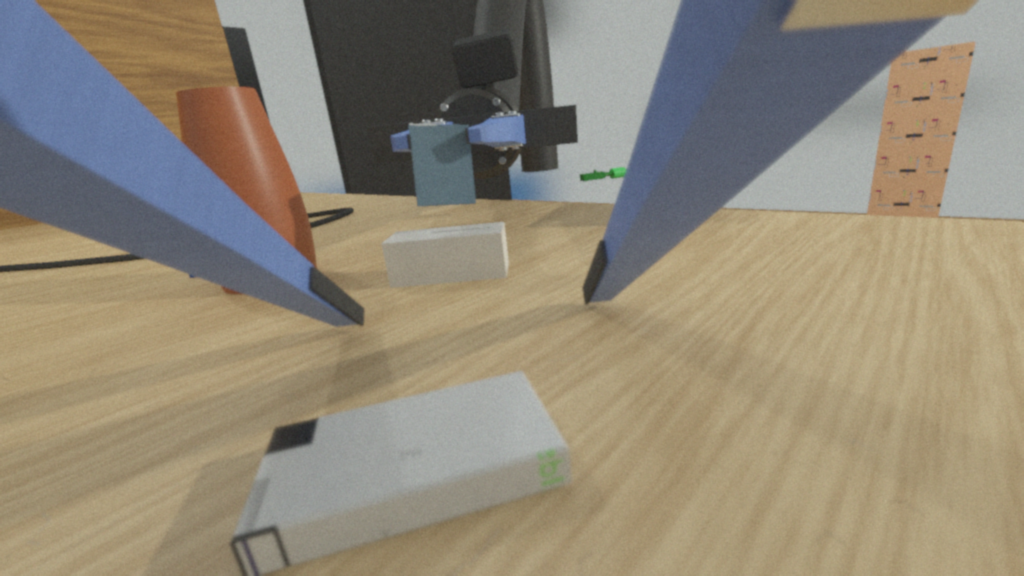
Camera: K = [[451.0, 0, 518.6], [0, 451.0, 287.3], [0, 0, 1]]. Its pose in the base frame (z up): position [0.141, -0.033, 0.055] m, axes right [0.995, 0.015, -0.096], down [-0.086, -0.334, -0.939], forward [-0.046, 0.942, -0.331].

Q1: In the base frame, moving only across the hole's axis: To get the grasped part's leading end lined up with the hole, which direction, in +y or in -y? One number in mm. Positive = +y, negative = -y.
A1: -1.0

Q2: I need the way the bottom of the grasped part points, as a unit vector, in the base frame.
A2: [0.00, -0.25, -0.97]

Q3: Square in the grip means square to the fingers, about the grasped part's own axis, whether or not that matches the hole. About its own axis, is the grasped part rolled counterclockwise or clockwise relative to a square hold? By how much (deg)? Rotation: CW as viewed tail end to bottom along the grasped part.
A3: counterclockwise, 25 deg

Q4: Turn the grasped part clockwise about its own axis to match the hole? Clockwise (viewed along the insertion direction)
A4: yes

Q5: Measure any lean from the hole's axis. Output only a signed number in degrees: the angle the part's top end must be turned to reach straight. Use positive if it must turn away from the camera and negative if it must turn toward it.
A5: -14

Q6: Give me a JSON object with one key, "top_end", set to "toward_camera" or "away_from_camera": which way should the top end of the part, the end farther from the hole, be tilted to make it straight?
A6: {"top_end": "toward_camera"}

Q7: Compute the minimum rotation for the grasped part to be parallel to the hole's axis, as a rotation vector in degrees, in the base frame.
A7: [14, 0, 0]

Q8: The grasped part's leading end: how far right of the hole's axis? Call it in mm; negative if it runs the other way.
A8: -3.5

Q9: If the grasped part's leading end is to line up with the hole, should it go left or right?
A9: right

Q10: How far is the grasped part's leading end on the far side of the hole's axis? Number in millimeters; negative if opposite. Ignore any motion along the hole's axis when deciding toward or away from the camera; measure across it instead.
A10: 1.7

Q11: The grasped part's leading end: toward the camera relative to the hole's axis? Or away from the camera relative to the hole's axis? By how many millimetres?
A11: away, 1.7 mm

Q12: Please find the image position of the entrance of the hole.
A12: [459, 229]

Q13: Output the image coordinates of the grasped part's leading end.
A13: [447, 205]

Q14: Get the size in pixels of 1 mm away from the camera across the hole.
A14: 0.5

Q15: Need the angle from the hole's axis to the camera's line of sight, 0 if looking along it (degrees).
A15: 79 deg

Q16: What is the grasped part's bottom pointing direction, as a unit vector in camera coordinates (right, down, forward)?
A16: [0.09, 0.99, 0.09]

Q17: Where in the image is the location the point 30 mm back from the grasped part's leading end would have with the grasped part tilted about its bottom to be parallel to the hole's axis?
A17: [435, 127]

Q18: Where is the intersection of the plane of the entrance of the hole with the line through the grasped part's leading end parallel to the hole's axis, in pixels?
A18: [450, 230]
